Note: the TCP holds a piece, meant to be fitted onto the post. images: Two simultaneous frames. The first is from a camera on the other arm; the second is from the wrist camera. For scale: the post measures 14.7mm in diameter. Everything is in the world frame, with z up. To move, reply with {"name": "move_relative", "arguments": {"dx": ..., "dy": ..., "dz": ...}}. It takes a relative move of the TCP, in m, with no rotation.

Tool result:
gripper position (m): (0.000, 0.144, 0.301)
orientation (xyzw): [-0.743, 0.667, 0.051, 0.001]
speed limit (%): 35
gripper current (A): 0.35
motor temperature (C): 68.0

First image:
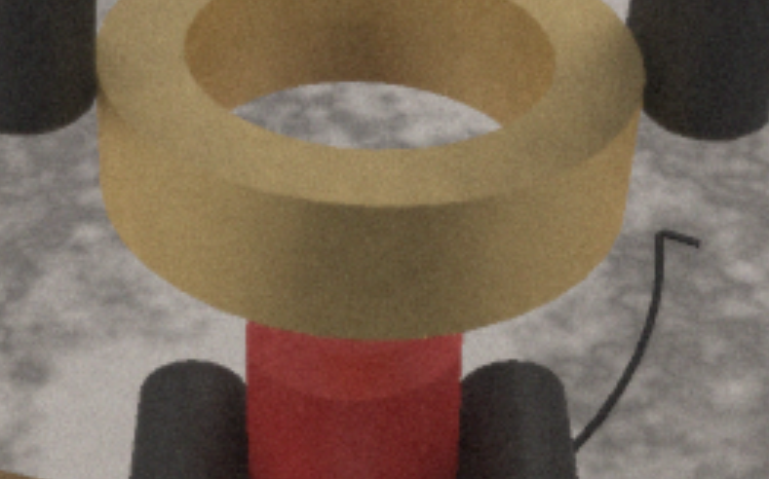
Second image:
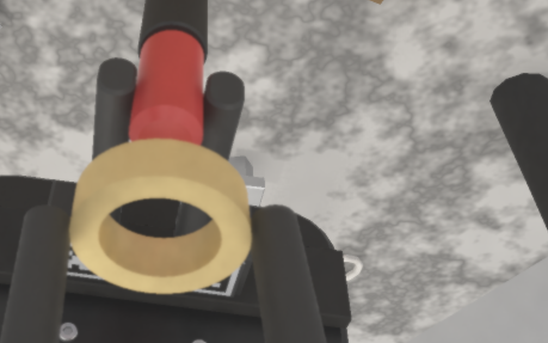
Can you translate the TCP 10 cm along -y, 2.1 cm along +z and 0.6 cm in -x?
{"name": "move_relative", "arguments": {"dx": -0.006, "dy": -0.100, "dz": 0.021}}
